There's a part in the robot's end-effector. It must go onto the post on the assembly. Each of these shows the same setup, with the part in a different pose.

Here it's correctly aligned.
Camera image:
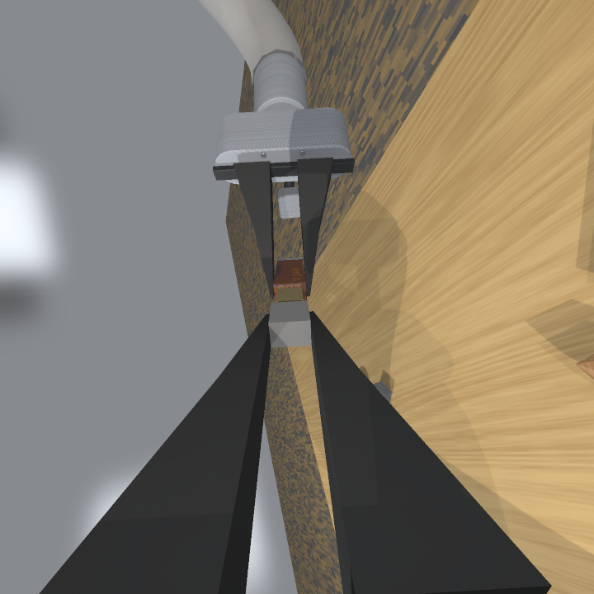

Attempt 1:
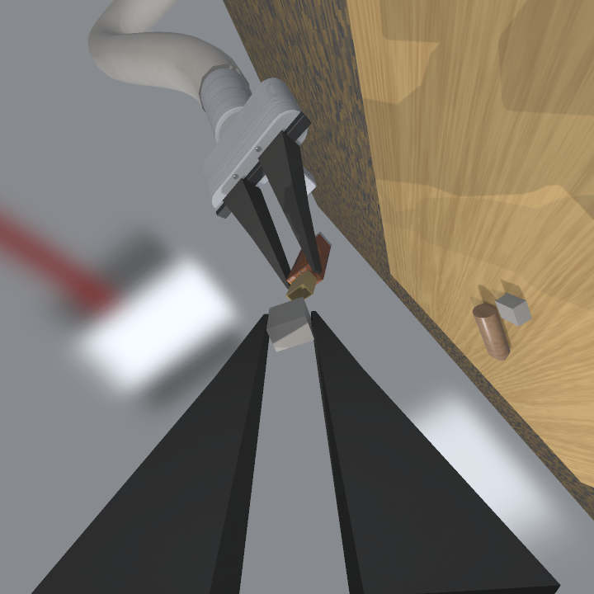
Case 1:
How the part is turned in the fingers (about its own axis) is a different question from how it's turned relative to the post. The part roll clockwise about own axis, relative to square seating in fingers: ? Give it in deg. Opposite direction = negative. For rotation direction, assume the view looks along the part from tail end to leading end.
-17
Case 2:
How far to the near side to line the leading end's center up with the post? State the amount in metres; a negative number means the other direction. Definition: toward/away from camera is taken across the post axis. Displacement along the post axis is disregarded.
-0.0023
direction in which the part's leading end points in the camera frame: [-0.02, -0.39, 0.92]

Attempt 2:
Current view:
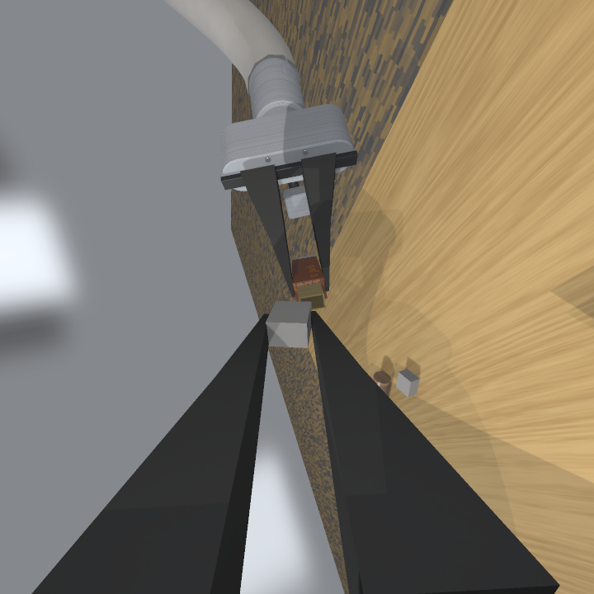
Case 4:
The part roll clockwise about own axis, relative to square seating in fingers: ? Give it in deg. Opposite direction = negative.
0
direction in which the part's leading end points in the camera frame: [0.14, -0.42, 0.90]

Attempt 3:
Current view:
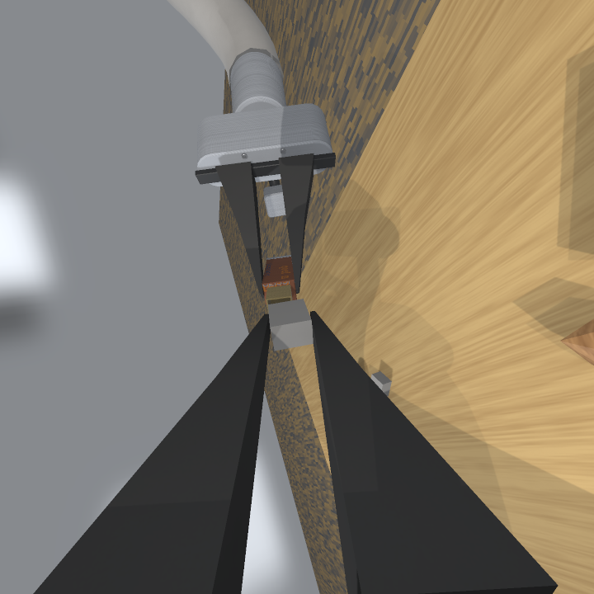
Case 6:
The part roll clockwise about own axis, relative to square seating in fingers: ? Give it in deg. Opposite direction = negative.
-4
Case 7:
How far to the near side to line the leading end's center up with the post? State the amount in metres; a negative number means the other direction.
-0.0005
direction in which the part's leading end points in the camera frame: [-0.14, -0.42, 0.90]

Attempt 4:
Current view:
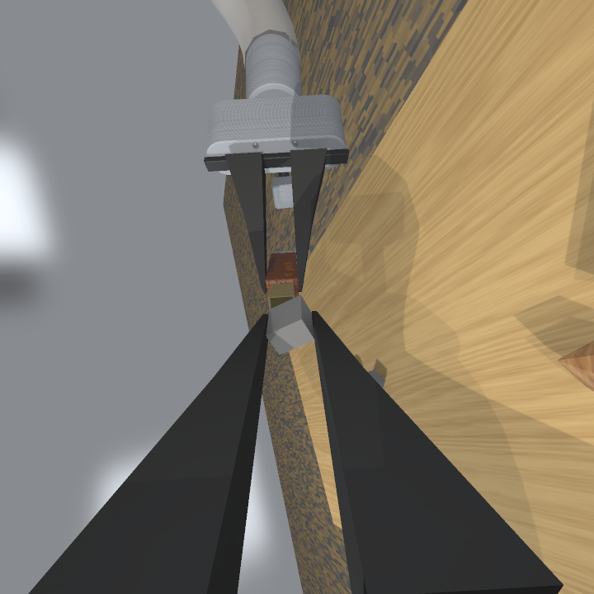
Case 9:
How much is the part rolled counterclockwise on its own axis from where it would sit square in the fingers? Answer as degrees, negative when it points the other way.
25
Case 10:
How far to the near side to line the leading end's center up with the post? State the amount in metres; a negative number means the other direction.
-0.0009
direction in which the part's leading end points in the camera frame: [0.00, -0.49, 0.87]

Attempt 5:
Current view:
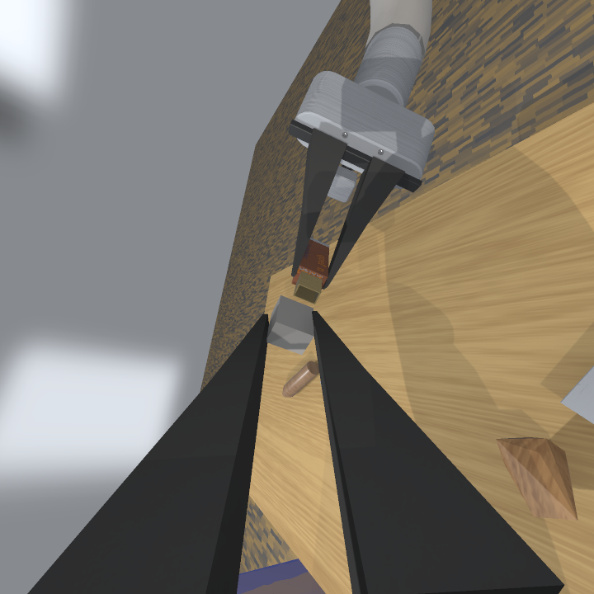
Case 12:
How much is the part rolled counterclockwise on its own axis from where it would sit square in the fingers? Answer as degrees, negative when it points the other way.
-27
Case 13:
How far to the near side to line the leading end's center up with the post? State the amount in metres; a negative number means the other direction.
-0.0013
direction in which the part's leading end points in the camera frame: [0.04, -0.54, 0.84]

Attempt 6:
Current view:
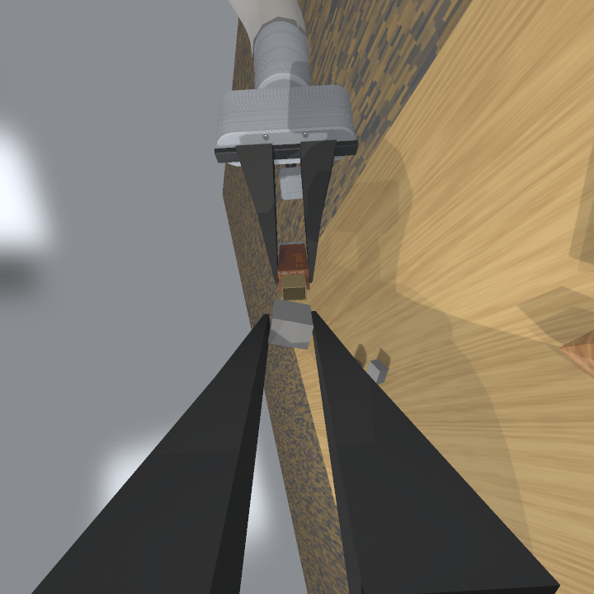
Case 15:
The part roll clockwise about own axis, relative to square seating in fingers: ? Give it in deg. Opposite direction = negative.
15
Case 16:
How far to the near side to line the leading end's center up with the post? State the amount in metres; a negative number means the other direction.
0.0027
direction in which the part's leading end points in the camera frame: [-0.02, -0.39, 0.92]
